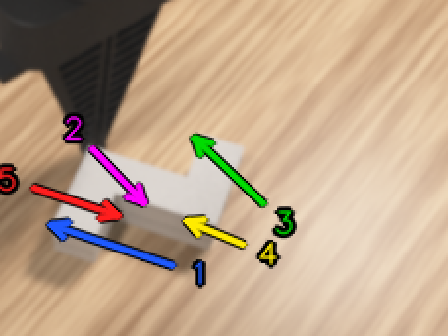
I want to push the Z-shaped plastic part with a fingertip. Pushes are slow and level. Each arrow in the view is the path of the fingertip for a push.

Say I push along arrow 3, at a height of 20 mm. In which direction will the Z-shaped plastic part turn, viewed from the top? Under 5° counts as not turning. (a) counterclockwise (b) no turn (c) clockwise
a
